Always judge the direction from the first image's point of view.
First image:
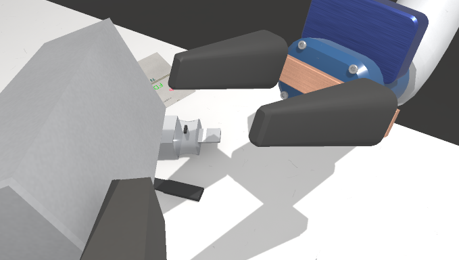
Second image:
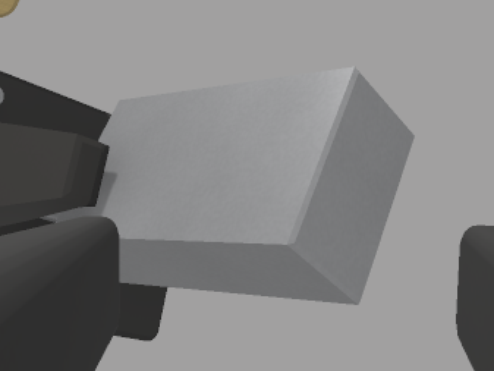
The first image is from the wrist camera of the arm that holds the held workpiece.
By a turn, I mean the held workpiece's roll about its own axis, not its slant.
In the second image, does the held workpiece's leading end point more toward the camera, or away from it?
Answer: Toward
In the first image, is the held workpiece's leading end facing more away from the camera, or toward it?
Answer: Away
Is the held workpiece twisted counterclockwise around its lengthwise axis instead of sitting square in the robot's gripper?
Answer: Yes
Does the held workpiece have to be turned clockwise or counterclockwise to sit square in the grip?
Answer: Clockwise
